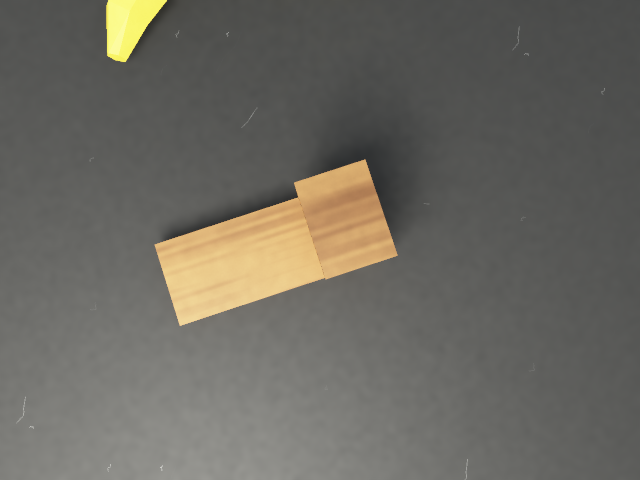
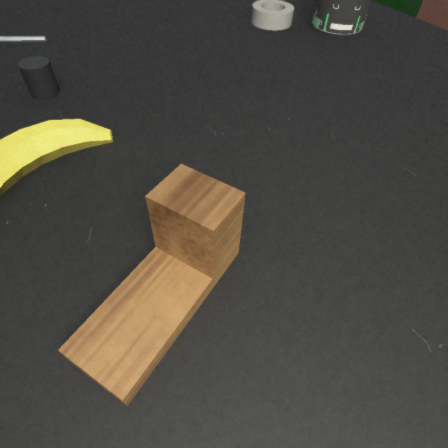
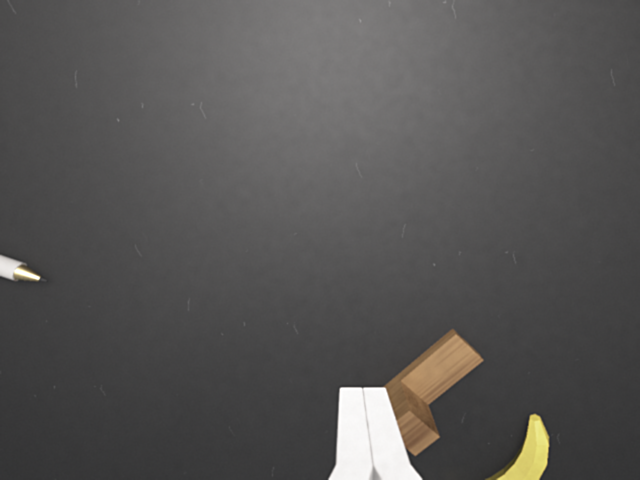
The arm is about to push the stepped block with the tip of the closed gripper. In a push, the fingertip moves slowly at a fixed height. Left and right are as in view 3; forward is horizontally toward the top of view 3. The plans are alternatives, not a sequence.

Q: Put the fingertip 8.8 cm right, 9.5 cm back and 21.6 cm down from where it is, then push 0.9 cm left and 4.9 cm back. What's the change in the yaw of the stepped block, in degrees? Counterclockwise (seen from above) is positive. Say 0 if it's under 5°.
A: -25

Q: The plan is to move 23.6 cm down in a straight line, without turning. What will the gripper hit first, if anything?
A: The table

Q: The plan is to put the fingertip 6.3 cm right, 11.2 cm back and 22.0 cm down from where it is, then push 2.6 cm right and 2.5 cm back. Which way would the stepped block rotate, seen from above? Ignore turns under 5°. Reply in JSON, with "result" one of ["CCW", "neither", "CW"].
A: {"result": "CW"}

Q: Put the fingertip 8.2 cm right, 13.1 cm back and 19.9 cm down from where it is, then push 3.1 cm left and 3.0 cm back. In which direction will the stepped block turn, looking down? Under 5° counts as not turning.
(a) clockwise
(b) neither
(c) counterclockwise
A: c

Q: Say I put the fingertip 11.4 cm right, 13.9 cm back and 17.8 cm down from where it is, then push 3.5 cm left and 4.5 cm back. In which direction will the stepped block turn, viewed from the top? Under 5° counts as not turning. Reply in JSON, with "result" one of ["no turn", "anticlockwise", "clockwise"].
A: {"result": "clockwise"}

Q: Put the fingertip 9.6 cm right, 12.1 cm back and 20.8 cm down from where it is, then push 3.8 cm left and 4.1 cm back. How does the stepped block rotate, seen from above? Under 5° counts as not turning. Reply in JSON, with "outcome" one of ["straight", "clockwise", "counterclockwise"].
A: {"outcome": "counterclockwise"}
